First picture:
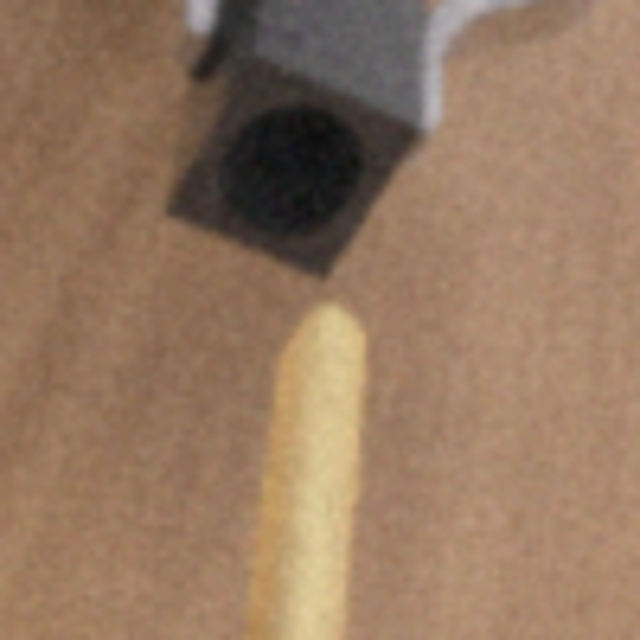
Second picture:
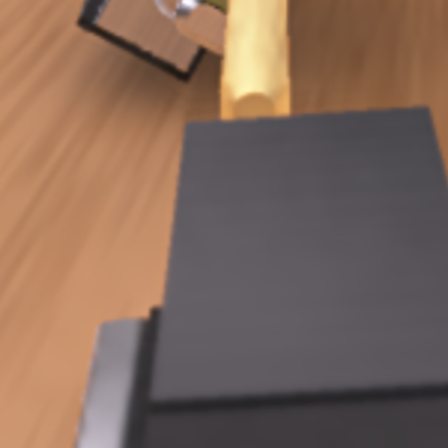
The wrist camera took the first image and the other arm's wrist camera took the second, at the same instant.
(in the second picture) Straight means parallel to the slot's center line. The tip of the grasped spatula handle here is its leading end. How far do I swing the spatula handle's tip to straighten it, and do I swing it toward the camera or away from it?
3°, away from the camera
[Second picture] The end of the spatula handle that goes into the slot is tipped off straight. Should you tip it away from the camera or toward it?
away
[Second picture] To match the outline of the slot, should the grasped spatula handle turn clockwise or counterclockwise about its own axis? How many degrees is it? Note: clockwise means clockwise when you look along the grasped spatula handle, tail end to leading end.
Clockwise, 3°
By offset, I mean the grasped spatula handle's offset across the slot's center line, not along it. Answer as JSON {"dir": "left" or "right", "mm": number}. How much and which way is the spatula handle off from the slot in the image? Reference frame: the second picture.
{"dir": "left", "mm": 4.3}
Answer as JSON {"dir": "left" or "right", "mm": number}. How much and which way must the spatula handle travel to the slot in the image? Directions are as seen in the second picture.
{"dir": "right", "mm": 4.3}
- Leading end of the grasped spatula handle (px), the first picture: (325, 327)
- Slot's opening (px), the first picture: (291, 171)
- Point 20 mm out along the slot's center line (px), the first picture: (278, 284)
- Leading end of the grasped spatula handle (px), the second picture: (254, 120)
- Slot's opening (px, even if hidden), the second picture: (314, 241)
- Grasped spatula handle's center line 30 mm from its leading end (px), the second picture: (257, 25)
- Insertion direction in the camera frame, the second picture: [-0.02, 0.43, -0.90]
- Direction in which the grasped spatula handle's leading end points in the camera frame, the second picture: [-0.02, 0.39, -0.92]
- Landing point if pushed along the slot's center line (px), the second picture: (252, 244)
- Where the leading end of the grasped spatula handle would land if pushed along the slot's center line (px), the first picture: (335, 189)
